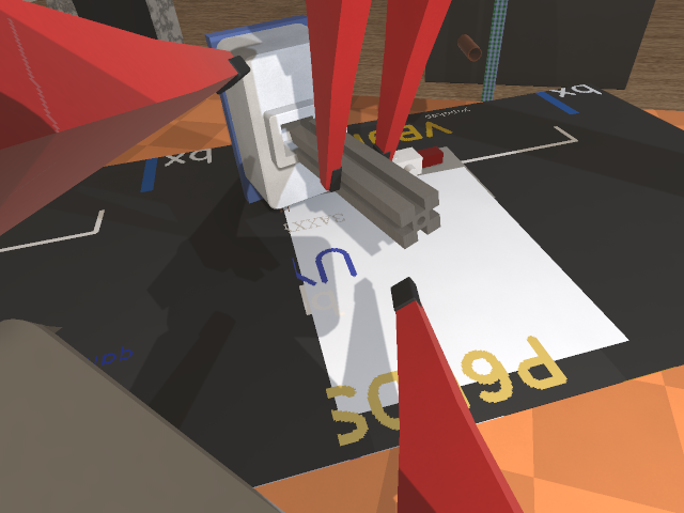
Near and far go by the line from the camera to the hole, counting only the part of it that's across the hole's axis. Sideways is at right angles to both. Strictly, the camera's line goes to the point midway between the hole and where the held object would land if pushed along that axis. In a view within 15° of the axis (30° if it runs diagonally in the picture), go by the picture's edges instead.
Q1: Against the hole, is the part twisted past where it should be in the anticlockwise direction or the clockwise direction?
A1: anticlockwise
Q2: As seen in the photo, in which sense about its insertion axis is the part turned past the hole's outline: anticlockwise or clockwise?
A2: anticlockwise
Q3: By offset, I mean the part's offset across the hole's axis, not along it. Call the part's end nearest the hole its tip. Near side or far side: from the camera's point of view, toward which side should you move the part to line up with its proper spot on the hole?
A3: Far side
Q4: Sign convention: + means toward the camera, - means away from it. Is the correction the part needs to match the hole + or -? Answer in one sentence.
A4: The correction is -.
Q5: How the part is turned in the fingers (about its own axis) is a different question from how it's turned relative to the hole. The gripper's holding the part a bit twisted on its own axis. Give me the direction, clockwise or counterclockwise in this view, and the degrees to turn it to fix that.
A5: Clockwise, 9°
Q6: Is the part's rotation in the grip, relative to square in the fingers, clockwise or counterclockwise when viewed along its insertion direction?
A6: Counterclockwise
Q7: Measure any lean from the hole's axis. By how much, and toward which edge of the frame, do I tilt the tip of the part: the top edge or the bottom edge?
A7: 2° toward the top edge
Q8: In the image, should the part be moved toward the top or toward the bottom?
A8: Bottom
